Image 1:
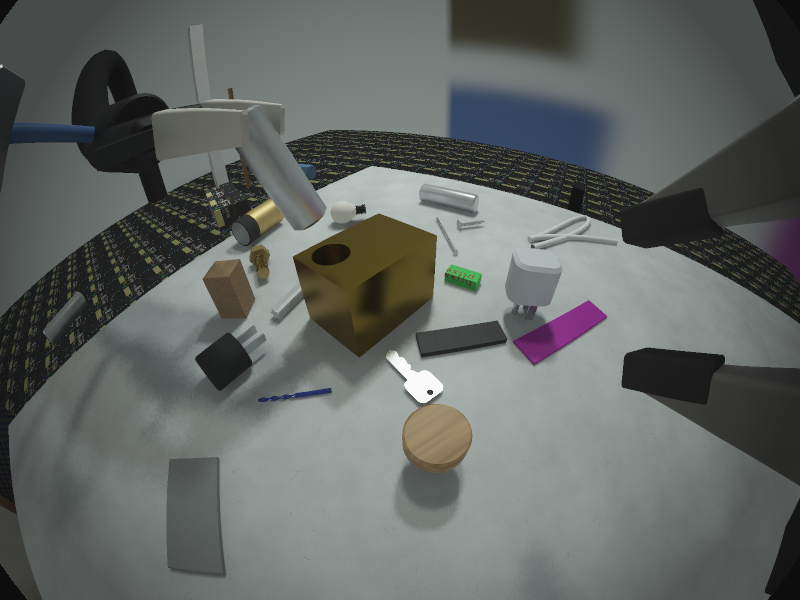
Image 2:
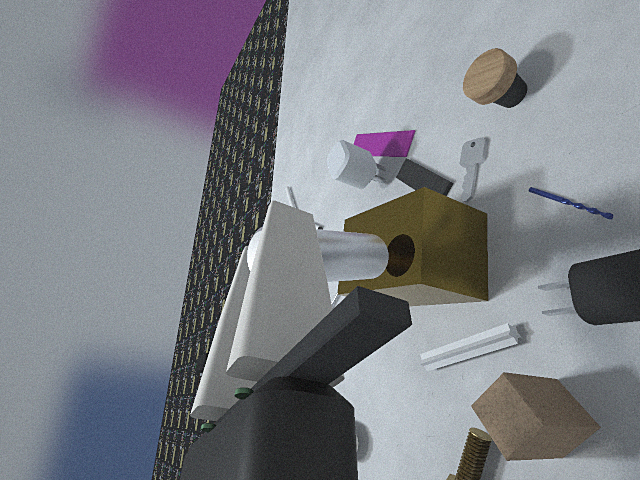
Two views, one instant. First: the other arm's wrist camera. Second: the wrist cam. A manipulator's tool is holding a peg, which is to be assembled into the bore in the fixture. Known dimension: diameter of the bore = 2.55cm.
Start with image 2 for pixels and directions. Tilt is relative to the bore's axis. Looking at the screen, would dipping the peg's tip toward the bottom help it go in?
Yes
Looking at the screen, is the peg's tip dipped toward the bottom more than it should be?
No
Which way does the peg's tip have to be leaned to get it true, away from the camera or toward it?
Toward
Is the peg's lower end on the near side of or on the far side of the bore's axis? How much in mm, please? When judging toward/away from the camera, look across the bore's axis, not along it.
Near side, 7.4 mm
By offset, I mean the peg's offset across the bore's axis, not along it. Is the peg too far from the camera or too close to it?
Too close to the camera, by 7.4 mm.
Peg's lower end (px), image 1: (311, 220)
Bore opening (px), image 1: (330, 254)
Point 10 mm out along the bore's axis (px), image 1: (328, 240)
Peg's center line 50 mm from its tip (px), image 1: (264, 152)
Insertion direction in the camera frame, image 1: [0.02, 0.76, 0.65]
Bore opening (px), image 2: (399, 255)
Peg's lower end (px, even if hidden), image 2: (370, 256)
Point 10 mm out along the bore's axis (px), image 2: (385, 251)
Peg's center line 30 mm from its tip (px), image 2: (336, 256)
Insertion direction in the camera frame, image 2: [0.85, 0.24, 0.47]
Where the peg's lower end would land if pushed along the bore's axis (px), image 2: (404, 265)
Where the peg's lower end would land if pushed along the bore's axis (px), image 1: (317, 253)
